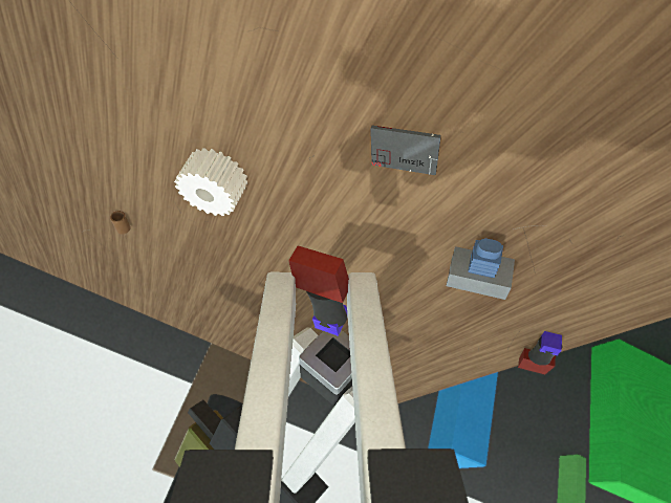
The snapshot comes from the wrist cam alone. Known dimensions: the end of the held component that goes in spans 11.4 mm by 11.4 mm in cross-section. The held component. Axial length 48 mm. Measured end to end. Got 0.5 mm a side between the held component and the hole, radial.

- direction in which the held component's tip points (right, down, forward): [0.12, 0.60, 0.79]
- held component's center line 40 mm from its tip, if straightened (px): (334, 272)
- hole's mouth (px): (334, 354)
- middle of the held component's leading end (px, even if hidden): (332, 322)
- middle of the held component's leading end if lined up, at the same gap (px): (335, 335)
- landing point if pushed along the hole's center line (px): (331, 341)
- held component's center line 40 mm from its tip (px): (319, 272)
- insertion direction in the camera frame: [-0.03, 0.60, 0.80]

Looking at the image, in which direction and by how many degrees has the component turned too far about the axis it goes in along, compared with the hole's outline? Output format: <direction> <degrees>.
counterclockwise 16

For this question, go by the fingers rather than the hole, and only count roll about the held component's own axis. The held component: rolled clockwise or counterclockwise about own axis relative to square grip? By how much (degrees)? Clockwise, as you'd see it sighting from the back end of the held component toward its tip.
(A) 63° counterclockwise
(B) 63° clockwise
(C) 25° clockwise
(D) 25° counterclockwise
C

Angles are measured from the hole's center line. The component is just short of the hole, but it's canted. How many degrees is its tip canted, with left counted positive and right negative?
-8°

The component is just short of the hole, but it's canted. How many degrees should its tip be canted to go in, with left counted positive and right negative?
+8°
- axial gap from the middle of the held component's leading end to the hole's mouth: 19.2 mm
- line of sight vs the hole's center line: 25°

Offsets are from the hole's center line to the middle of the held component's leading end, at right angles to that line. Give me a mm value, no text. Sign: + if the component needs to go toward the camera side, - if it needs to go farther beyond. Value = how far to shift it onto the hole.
6.8

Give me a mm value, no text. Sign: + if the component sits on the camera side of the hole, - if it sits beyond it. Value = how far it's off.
-6.8
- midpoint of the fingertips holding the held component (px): (321, 287)
